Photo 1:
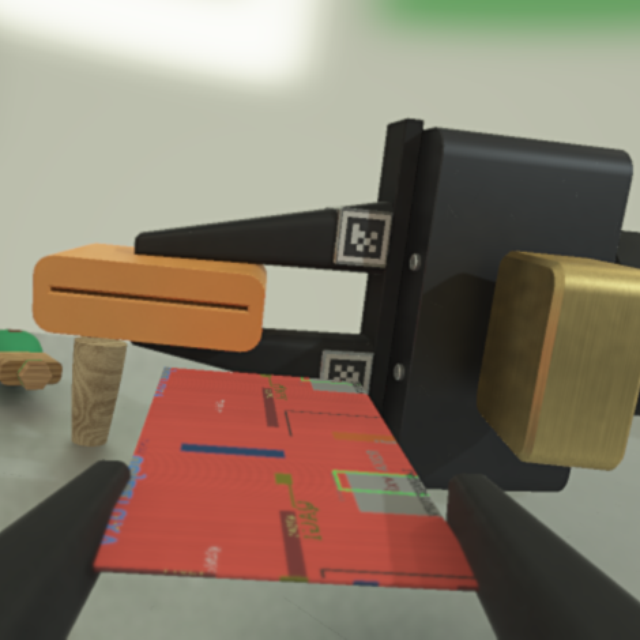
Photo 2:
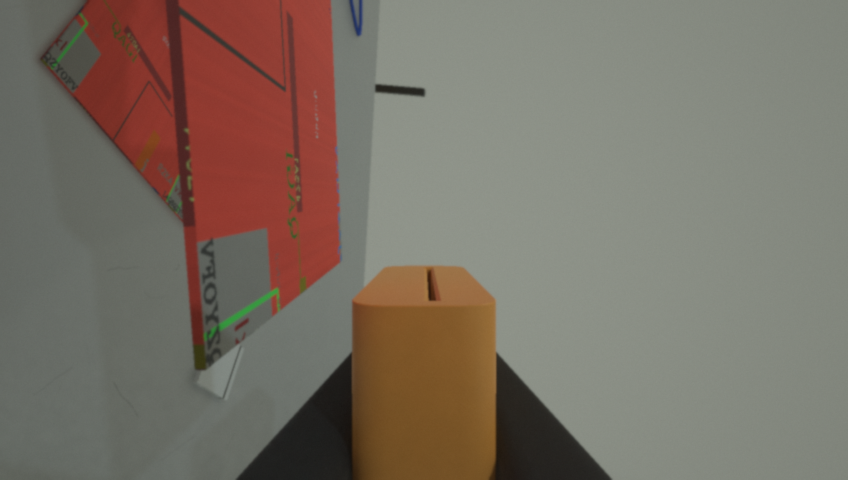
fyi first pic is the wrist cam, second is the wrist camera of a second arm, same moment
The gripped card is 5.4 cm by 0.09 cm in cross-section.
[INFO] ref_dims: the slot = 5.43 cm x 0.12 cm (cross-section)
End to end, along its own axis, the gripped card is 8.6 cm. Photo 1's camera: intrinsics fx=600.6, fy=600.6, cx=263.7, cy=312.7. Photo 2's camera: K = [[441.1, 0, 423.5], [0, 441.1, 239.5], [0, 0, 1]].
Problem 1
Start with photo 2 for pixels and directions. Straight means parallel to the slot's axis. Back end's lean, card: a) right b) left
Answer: b
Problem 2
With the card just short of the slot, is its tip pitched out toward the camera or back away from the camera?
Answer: Back away from the camera
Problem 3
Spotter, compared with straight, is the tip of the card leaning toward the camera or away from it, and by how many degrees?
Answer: Away from the camera, 4°
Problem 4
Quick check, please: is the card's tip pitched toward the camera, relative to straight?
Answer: No
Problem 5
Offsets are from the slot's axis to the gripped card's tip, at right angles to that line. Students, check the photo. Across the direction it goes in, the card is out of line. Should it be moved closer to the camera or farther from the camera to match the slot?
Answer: Farther
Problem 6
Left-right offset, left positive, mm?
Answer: 21.0 mm
